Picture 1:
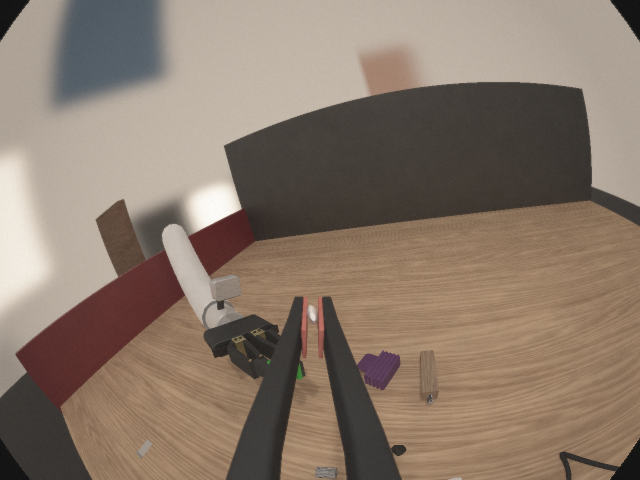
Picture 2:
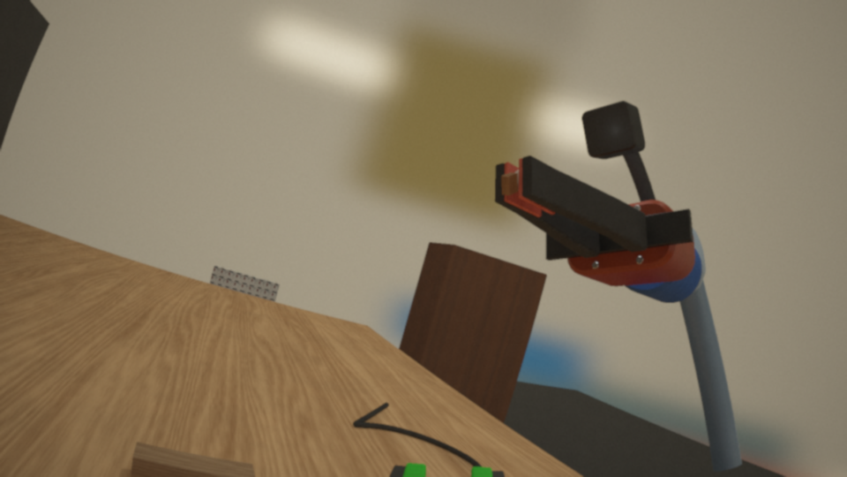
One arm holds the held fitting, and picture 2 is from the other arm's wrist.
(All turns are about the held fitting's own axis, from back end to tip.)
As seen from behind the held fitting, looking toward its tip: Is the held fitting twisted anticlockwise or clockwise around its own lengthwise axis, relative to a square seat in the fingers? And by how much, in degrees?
18 degrees anticlockwise

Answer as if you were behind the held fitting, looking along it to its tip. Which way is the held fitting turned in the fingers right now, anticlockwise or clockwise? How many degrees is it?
18 degrees anticlockwise

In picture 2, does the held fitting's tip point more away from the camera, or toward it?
toward

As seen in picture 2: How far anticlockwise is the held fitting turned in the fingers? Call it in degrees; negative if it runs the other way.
-18
